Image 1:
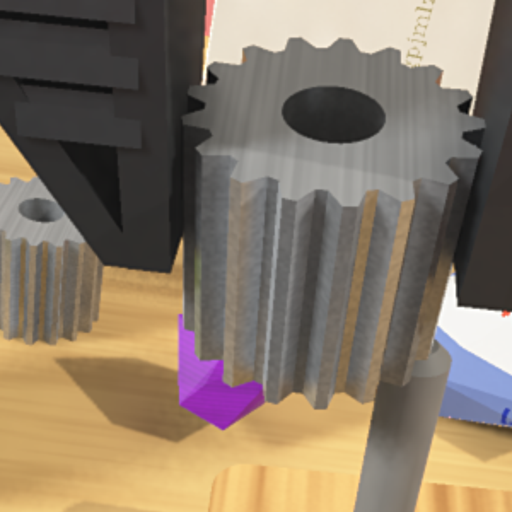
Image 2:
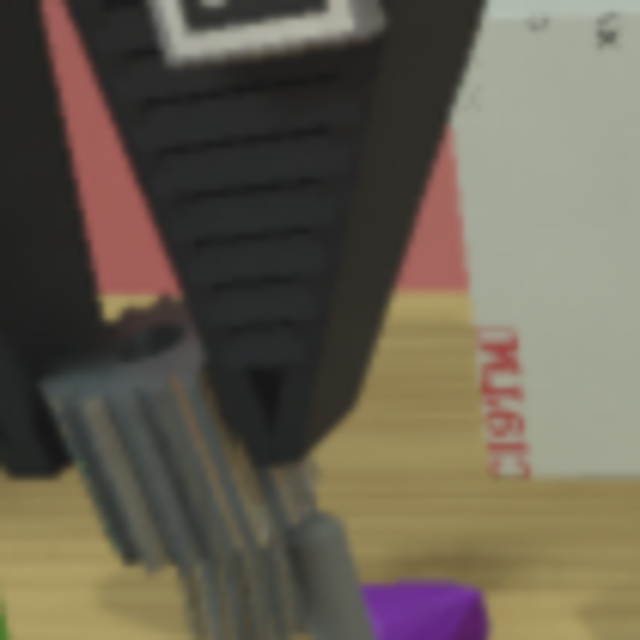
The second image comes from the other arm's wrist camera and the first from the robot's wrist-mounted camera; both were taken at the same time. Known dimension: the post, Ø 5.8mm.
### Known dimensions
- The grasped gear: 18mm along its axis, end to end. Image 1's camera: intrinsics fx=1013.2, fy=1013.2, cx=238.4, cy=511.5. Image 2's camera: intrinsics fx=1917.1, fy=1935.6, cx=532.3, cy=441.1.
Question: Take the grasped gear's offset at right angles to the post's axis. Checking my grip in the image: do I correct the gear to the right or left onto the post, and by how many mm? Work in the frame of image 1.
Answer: Right, 9.5 mm
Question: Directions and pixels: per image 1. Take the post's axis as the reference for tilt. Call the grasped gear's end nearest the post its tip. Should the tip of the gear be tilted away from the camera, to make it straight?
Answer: No
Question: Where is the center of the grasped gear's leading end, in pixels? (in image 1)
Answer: [308, 317]
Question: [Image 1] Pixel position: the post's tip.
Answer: [420, 343]
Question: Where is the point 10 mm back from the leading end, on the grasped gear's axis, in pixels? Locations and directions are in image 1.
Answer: [321, 216]
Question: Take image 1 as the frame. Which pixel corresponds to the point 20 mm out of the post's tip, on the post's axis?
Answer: [472, 108]
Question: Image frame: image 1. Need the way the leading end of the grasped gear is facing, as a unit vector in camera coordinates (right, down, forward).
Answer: [-0.04, 0.61, 0.79]
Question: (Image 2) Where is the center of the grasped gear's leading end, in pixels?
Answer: [216, 509]
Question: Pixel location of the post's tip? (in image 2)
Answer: [310, 518]
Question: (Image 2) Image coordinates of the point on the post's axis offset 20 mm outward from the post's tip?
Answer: [255, 320]
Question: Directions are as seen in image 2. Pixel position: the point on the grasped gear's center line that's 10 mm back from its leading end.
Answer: [181, 420]
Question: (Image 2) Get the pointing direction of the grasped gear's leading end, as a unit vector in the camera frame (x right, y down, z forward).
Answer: [0.25, 0.84, 0.48]
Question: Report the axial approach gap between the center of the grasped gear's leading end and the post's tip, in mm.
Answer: 1.6
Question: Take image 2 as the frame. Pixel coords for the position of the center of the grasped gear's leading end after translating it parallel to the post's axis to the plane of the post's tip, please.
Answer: [221, 524]
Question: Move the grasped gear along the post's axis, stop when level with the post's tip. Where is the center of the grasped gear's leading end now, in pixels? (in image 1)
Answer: [306, 333]
